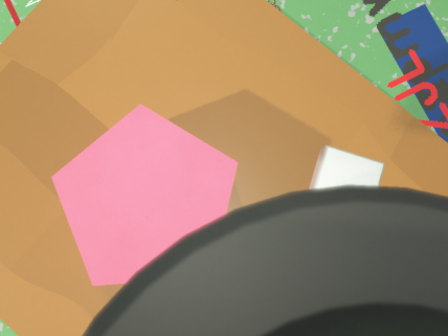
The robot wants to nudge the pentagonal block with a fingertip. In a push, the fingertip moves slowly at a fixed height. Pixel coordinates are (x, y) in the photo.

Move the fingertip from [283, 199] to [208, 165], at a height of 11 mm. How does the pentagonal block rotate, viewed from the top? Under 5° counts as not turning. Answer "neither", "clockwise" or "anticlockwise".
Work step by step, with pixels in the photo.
In the photo, it goes mostly left.
The center of mass is at [151, 203].
The push's line passes above the center of mass.
Pushing left, above the center of mass, turns it counterclockwise.
Answer: anticlockwise
